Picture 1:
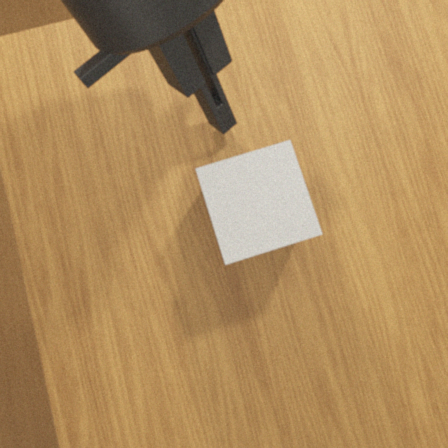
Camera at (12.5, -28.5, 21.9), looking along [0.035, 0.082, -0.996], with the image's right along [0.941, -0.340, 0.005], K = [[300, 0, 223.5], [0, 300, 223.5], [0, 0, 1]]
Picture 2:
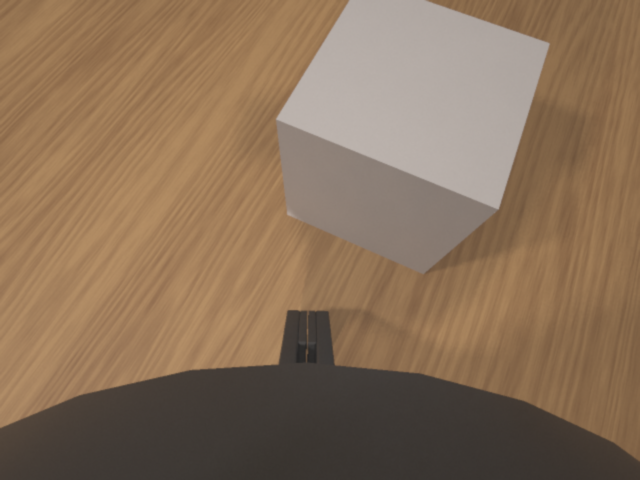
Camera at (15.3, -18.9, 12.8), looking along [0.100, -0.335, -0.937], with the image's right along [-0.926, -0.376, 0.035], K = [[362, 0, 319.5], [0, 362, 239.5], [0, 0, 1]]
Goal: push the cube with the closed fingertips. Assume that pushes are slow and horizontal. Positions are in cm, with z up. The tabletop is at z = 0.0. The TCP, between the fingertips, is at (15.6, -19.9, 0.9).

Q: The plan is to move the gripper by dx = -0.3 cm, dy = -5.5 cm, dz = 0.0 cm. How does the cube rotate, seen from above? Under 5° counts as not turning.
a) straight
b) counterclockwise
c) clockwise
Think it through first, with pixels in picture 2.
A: The push goes from (307, 339) to (372, 198).
In picture 2, it goes mostly up.
The center of mass is at (396, 143). Projected to the push's height, it's at (384, 173).
The push's line passes through the center of mass.
Pushing up, through the center of mass, slides it with almost no turn.
Answer: a
